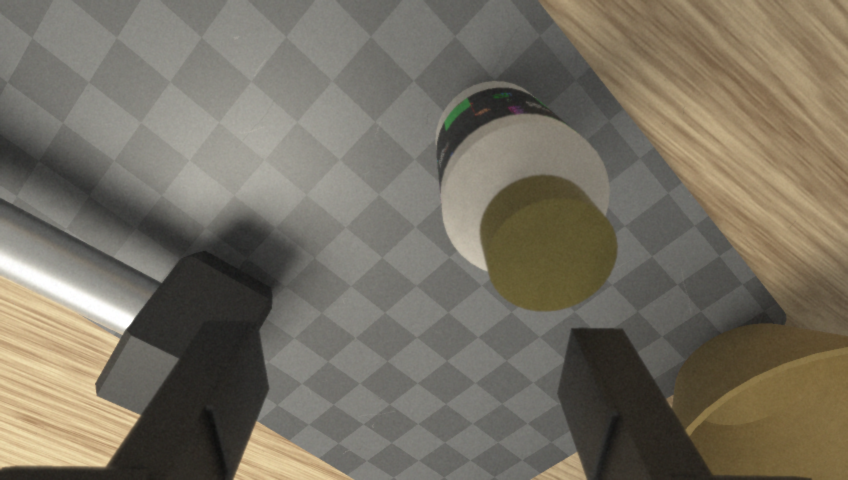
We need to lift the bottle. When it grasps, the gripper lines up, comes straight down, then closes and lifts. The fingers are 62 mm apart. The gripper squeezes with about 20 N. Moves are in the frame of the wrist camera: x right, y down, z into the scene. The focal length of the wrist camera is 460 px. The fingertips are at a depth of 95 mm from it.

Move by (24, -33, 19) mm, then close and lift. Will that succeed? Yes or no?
Yes

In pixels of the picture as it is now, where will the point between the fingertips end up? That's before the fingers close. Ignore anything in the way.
(514, 206)

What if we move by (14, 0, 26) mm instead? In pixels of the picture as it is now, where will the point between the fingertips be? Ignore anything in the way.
(469, 332)

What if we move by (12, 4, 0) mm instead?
(474, 376)

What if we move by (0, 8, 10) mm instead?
(415, 381)

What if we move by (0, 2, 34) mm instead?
(417, 333)

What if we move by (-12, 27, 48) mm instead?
(379, 403)

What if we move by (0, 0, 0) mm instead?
(414, 358)
